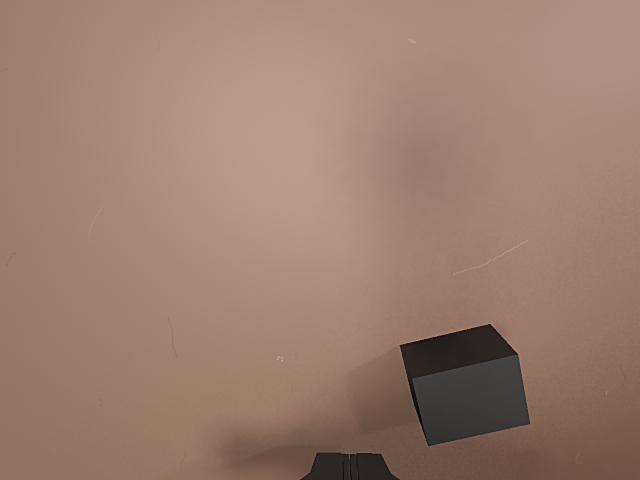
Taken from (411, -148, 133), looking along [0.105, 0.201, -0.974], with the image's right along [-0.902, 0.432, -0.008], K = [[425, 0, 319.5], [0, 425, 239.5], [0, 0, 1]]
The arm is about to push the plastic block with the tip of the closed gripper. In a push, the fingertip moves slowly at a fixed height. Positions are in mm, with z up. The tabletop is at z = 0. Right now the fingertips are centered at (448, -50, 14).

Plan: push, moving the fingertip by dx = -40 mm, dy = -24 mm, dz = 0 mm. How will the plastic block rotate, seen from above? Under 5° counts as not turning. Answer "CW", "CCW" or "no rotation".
CW
